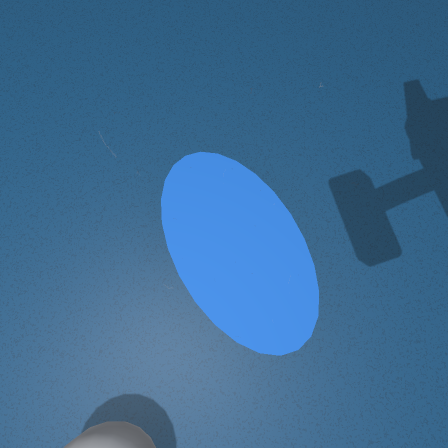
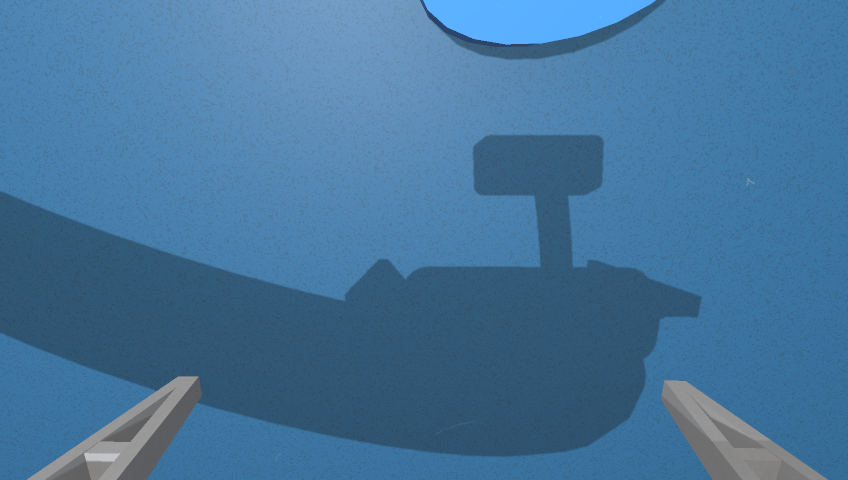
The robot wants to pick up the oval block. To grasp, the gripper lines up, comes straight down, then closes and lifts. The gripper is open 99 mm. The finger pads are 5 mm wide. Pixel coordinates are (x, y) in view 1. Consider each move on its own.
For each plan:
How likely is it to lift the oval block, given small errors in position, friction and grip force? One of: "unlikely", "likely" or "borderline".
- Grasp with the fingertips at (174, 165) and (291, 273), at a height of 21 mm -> unlikely
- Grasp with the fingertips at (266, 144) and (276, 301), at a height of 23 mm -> unlikely
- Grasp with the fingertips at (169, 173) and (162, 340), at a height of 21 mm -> unlikely
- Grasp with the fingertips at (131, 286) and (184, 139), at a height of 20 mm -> unlikely
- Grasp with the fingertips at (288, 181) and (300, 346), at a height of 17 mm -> unlikely
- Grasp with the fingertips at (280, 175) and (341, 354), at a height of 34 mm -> unlikely
